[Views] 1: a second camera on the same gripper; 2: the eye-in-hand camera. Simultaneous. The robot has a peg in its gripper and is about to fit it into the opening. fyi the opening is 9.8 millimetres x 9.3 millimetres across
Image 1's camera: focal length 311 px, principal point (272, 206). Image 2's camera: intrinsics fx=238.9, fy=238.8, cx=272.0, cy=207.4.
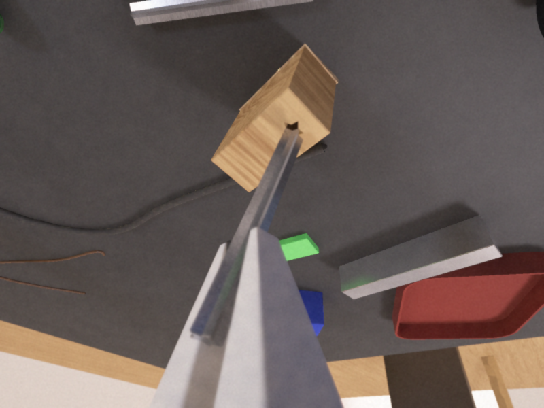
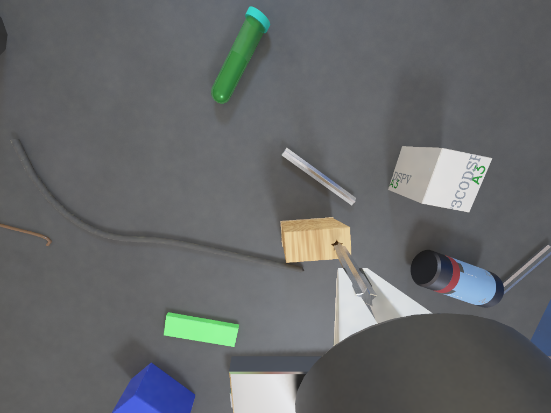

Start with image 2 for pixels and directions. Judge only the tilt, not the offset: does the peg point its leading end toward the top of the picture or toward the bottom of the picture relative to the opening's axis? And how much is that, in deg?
0.0 degrees
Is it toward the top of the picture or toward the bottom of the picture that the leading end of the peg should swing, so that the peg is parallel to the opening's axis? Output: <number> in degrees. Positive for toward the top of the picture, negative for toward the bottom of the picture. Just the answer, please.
0.0
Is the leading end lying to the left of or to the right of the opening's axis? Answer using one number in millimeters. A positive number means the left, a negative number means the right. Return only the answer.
-1
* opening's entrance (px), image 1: (292, 130)
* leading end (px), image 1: (292, 135)
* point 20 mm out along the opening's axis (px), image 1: (284, 155)
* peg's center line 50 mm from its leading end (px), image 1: (254, 224)
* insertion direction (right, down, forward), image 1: [0.19, -0.67, 0.72]
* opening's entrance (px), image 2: (337, 245)
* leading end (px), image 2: (339, 247)
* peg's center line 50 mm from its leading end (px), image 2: (350, 269)
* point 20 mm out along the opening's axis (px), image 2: (344, 252)
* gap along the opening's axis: 4 mm
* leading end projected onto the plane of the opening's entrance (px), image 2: (337, 246)
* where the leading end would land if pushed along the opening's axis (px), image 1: (294, 130)
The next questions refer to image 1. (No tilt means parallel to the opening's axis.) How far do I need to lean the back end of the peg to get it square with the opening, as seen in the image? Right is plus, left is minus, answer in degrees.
4.7°
